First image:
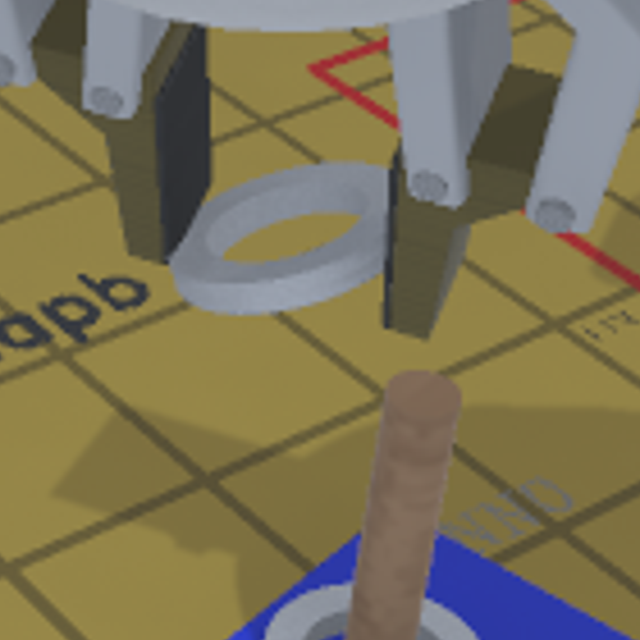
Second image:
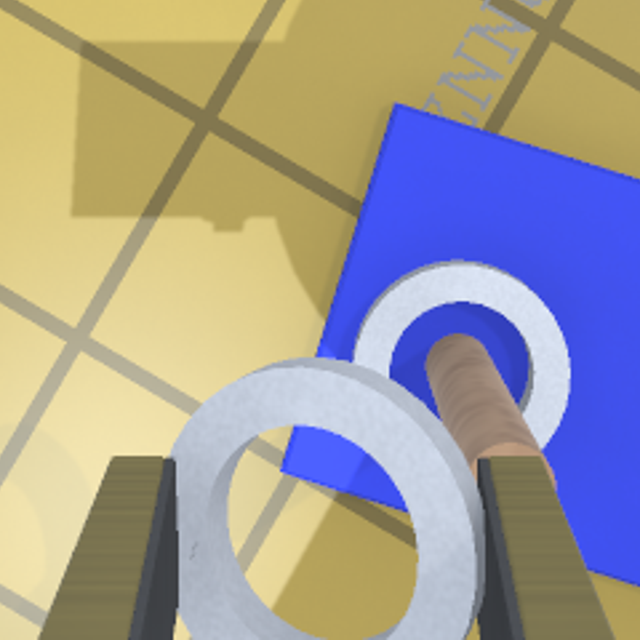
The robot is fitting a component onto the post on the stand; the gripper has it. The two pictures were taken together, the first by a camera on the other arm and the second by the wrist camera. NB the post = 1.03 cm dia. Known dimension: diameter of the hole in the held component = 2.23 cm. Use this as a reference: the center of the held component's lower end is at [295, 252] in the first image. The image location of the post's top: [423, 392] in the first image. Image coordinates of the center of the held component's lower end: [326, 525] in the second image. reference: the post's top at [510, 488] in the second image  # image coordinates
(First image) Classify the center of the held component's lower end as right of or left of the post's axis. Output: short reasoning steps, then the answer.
Leading end at [295, 252], post at [423, 392]
Gap along the axis ≈ 15.5 mm
Pushed straight on, it lands at [283, 343]
Its miss has a component of 146.4 px left
Scale that way ≈ 7.37 px/mm
Offset = 146.4 / 7.37 = 19.9 mm
Final answer: left
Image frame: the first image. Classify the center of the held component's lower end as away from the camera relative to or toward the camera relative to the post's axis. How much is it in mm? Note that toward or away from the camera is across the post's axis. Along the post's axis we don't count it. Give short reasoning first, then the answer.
The first image: leading end at [295, 252], post at [423, 392]
The second image: leading end at [326, 525], post at [510, 488]
Let g be the gap along the axis, d the offset away from the first image's camera, and s the offset to the right in the first image
s ≈ -19.9 mm
In the first image it looks 15.7 mm out along the axis: 0.8 g + 0.6 d + 0.02 s = 15.7
In the second image it looks -3.7 mm out along the axis: 0.35 g - 0.92 d + 0.17 s = -3.7
Solving: g = 15.5 mm, d = 6.2 mm
Final answer: away, 6.2 mm
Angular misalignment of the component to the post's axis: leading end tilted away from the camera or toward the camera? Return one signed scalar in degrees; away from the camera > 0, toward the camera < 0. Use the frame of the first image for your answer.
-6
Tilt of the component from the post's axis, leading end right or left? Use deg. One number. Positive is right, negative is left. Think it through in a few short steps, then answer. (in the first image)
Leading end at [295, 252]
10 mm back along its center line: [276, 187]
If it were straight, that would be at [303, 190]
The difference has a component of 27.4 px left
At about 7.56 px/mm, that's 27.4 / 7.56 = 3.6 mm
Its rear end leans asin(3.6 / 10) = 21° that way, so its leading end points right
Final answer: +21
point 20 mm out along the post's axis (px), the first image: [445, 272]
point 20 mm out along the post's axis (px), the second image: [541, 561]
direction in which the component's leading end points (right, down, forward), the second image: [0.37, 0.05, 0.93]
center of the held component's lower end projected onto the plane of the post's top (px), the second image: [326, 473]
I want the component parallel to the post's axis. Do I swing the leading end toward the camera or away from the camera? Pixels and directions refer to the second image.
toward
